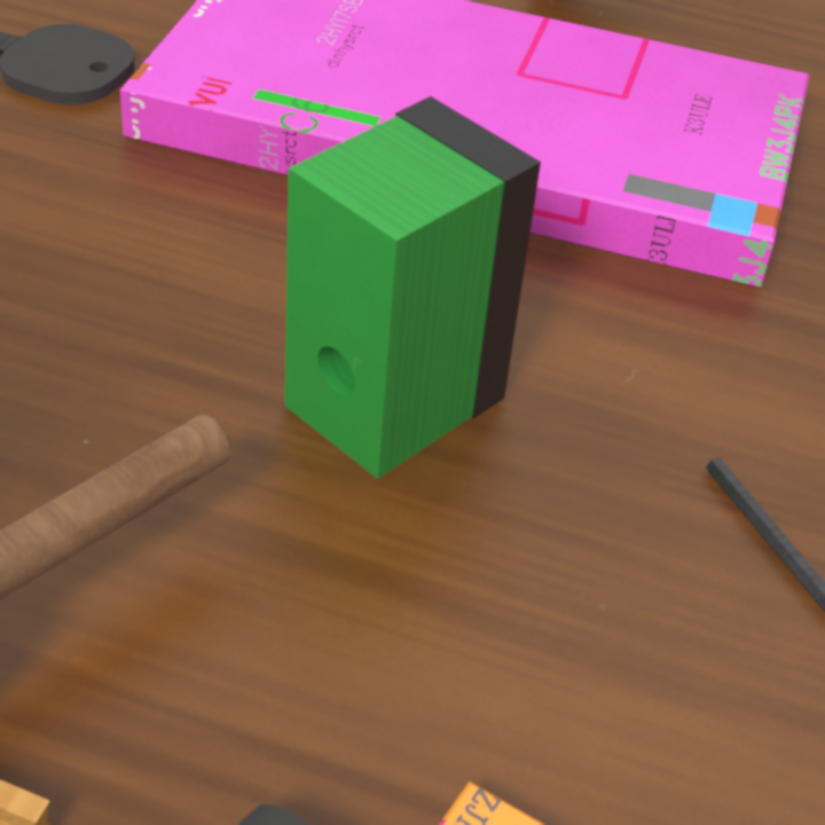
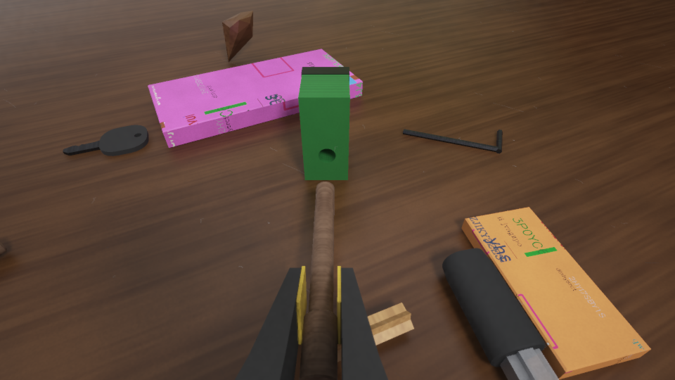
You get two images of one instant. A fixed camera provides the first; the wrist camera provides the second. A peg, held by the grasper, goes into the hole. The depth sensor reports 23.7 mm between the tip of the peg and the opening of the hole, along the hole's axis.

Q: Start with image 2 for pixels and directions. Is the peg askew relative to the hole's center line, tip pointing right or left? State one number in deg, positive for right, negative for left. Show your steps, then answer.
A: Tip at (325, 187)
50 mm back along its center line: (321, 286)
If it were straight, that would be at (321, 286)
The difference has a component of 0.0 px left
At about 2.94 px/mm, that's 0.0 / 2.94 = 0.0 mm
Its rear end leans asin(0.0 / 50) = 0° that way
Answer: 0

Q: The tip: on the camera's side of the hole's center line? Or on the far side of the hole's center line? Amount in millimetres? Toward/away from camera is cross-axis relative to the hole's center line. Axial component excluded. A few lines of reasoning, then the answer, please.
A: Image 2: tip at (325, 187), hole at (327, 155)
Image 1: tip at (216, 436), hole at (336, 371)
Let g be the gap along the axis, d the offset away from image 2's camera, and s the offset to the right in image 2
s ≈ -0.3 mm
In image 2 it looks 13.8 mm out along the axis: 0.61 g + 0.79 d = 13.8
In image 1 it looks 20.0 mm out along the axis: 0.85 g + 0.43 d - 0.3 s = 20.0
Solving: g = 23.9 mm, d = -1.0 mm
Answer: camera's side, 1.0 mm
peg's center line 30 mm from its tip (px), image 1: (45, 538)
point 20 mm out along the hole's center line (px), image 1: (237, 429)
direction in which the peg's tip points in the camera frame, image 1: [0.71, -0.45, 0.54]
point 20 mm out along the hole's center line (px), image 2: (326, 183)
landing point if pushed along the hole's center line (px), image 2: (326, 154)
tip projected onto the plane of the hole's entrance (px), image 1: (335, 366)
